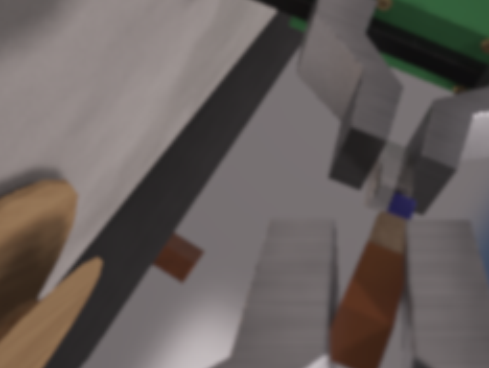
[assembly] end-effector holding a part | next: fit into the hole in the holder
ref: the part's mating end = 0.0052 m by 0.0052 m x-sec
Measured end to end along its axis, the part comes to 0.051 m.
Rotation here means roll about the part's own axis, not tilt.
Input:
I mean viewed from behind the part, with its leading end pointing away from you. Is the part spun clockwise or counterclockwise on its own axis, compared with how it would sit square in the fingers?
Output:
clockwise

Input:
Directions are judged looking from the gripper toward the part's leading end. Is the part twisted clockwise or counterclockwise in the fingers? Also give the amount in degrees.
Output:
clockwise, 18°
